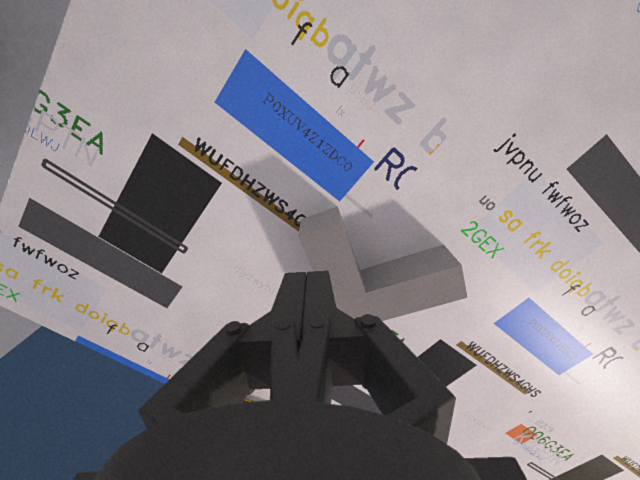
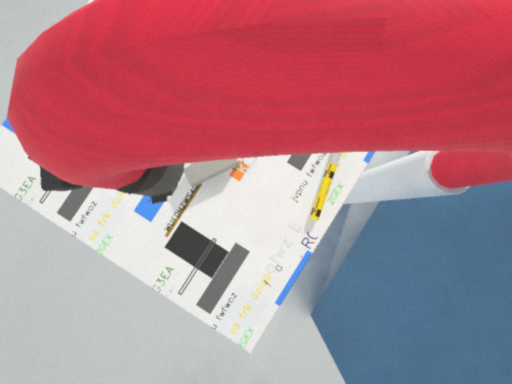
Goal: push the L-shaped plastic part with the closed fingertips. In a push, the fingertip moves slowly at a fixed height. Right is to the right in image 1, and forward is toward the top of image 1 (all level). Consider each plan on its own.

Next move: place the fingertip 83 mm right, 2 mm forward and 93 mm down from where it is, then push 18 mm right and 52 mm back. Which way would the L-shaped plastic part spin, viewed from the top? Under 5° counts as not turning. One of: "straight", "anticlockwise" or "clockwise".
clockwise

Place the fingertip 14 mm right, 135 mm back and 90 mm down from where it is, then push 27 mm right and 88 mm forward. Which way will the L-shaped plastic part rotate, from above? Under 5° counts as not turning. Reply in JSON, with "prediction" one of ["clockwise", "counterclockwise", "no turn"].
{"prediction": "clockwise"}

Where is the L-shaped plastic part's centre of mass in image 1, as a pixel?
(370, 276)

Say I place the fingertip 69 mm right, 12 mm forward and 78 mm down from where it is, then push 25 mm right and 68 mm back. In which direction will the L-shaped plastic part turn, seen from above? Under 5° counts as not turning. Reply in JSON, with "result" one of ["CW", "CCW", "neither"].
{"result": "CW"}

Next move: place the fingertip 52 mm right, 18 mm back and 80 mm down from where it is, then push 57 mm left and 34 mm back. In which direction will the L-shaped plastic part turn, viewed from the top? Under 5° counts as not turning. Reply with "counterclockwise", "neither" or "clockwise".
counterclockwise

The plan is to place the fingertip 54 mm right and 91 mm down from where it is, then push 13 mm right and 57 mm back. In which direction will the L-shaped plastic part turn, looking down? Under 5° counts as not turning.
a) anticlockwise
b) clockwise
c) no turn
b

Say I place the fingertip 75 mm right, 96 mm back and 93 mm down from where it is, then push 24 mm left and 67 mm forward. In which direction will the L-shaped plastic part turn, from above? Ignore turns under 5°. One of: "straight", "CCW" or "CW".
CCW

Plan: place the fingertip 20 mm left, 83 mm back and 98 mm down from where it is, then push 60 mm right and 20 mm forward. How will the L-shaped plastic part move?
It slides, and turns counterclockwise by about 15° (seen from above).

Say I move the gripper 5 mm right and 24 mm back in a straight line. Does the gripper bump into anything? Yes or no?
No

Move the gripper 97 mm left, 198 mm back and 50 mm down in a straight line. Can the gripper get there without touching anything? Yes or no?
Yes
